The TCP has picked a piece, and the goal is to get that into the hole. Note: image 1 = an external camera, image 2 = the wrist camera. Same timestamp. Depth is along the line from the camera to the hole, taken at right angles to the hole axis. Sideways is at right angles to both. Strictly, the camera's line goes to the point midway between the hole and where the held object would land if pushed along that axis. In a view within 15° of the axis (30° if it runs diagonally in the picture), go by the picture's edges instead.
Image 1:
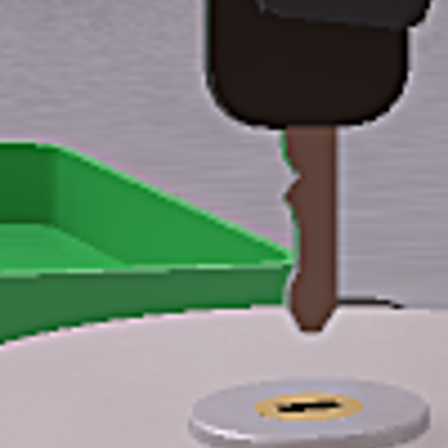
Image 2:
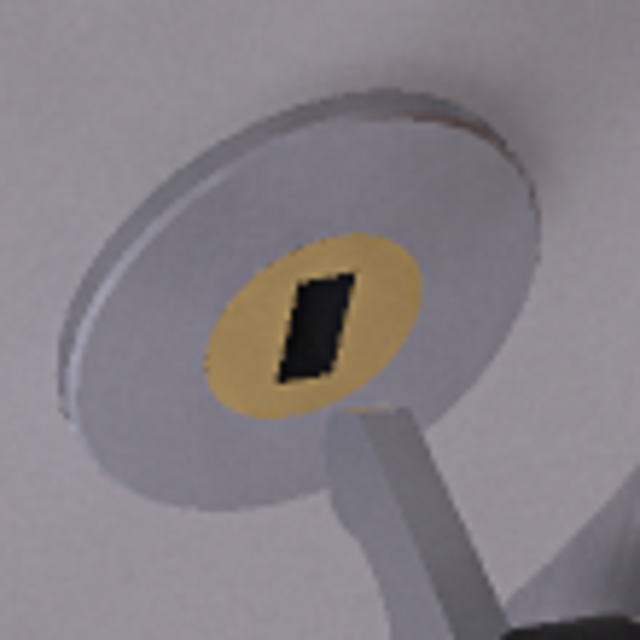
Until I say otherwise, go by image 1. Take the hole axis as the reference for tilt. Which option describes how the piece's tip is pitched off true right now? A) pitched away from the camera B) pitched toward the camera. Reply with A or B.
B
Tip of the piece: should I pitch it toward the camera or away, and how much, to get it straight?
Away, 7.4°
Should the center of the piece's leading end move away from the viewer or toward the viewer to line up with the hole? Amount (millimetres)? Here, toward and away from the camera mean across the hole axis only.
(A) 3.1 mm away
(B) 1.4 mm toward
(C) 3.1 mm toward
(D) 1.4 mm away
B
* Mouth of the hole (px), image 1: (308, 407)
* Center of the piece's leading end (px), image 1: (308, 333)
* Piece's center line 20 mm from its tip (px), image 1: (307, 147)
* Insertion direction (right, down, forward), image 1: [0.04, 0.91, 0.42]
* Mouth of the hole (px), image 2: (315, 328)
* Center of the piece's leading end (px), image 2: (352, 422)
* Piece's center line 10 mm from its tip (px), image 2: (408, 555)
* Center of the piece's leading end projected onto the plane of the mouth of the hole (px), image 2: (294, 325)
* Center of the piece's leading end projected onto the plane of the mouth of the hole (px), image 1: (309, 403)
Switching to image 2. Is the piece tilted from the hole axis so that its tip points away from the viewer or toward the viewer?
Away
